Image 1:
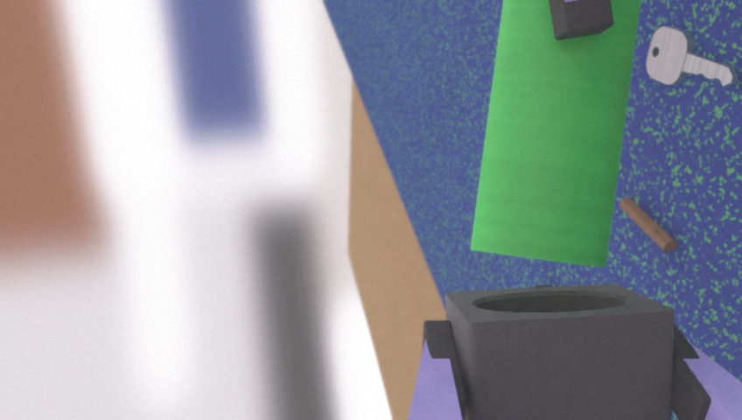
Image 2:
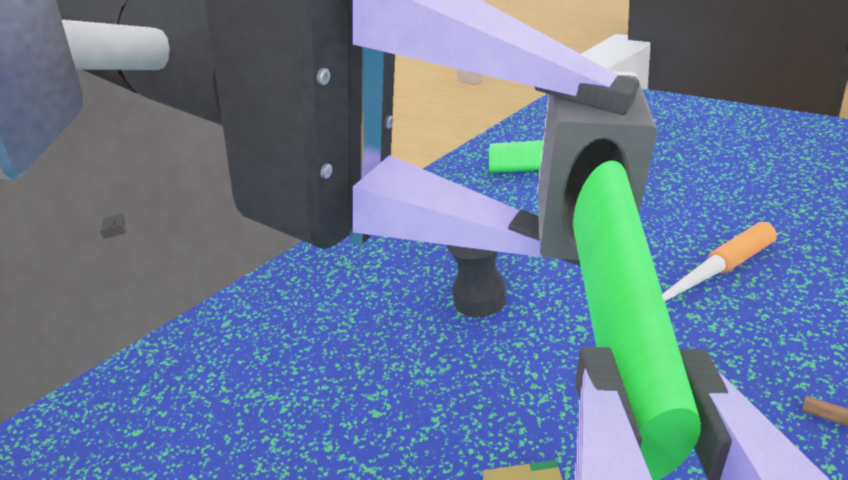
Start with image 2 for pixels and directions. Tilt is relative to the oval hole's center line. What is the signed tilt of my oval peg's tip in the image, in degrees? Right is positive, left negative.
-3°

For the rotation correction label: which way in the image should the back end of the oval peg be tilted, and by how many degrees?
Left, 3°

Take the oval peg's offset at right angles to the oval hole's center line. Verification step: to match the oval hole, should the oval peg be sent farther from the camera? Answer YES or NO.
YES

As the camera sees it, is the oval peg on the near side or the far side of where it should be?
the near side

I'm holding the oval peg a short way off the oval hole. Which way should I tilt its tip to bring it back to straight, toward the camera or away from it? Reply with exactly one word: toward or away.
away

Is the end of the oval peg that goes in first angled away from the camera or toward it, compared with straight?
toward

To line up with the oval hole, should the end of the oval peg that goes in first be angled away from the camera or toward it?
away

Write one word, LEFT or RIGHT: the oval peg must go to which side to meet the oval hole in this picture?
LEFT

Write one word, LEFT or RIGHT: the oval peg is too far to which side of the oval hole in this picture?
RIGHT

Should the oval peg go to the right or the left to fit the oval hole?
It should go to the left.
